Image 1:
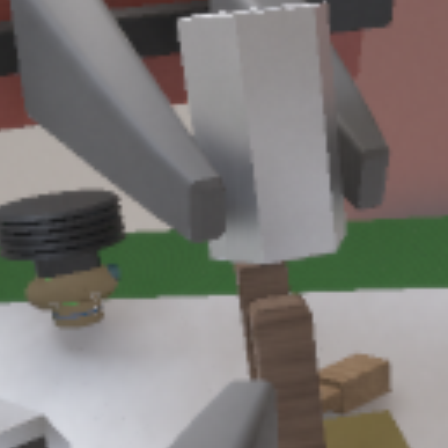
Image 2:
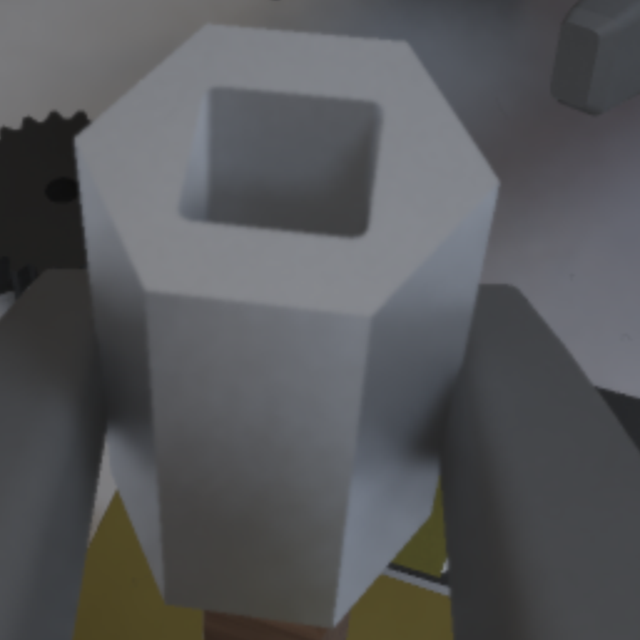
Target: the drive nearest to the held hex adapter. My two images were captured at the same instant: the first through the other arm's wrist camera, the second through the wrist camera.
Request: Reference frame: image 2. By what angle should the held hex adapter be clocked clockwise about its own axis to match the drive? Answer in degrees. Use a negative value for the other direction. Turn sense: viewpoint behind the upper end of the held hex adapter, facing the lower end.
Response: +12

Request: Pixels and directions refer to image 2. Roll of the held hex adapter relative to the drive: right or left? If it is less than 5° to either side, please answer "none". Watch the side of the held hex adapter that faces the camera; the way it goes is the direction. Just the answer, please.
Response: right

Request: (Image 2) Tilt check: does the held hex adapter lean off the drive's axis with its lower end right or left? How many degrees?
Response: 0°

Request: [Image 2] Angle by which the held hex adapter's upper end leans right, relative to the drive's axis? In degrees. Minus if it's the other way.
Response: 0

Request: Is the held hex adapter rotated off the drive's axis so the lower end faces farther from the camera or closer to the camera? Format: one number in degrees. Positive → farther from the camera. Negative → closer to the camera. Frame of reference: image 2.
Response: 0

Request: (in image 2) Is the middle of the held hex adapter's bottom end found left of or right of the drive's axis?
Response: left

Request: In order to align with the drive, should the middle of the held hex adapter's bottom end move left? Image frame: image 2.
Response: no
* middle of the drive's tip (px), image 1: (278, 301)
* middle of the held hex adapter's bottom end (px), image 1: (280, 246)
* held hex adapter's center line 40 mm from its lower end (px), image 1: (256, 38)
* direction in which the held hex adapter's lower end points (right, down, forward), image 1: [0.09, 0.89, 0.44]
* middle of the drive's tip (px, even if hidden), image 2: (282, 558)
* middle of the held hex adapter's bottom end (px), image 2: (268, 494)
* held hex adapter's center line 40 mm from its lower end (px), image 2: (280, 206)
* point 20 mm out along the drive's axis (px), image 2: (289, 447)
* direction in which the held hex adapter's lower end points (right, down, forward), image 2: [0.05, 0.56, 0.82]
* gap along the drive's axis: 11.6 mm
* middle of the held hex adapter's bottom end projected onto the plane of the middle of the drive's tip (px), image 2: (265, 555)
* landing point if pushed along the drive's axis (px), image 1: (286, 300)
